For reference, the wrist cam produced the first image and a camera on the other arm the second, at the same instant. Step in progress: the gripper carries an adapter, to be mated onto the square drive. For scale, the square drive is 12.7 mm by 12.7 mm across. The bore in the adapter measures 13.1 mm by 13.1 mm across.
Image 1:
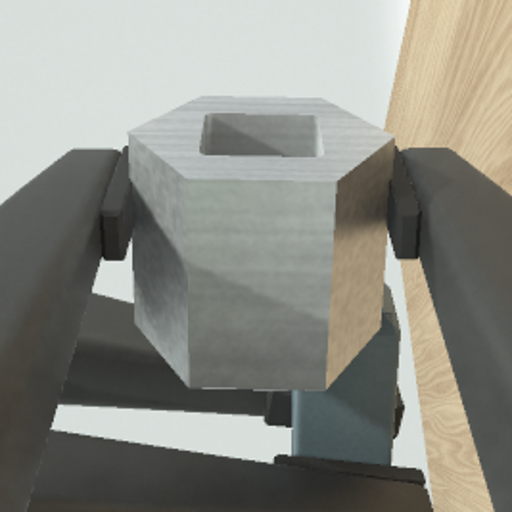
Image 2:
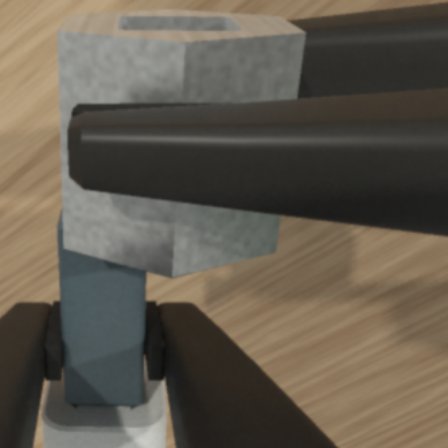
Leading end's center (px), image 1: [257, 327]
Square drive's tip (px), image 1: [346, 294]
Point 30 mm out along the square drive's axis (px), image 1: [357, 68]
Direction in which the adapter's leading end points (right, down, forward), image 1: [-0.02, 0.92, 0.39]
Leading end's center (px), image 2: [166, 229]
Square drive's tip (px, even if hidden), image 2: [103, 199]
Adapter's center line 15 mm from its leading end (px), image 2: [172, 111]
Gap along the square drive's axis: 0 mm
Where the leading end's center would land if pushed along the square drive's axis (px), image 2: [166, 231]
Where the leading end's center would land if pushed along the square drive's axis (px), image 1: [257, 330]
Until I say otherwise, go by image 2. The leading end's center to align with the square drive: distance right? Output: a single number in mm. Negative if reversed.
-9
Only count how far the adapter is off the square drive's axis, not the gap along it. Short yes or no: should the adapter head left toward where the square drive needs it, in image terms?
Yes
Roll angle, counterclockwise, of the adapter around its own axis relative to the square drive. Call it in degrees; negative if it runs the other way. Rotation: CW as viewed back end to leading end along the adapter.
0
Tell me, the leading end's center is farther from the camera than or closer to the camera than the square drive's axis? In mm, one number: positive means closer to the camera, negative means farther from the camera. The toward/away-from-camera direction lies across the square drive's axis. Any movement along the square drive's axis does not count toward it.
11
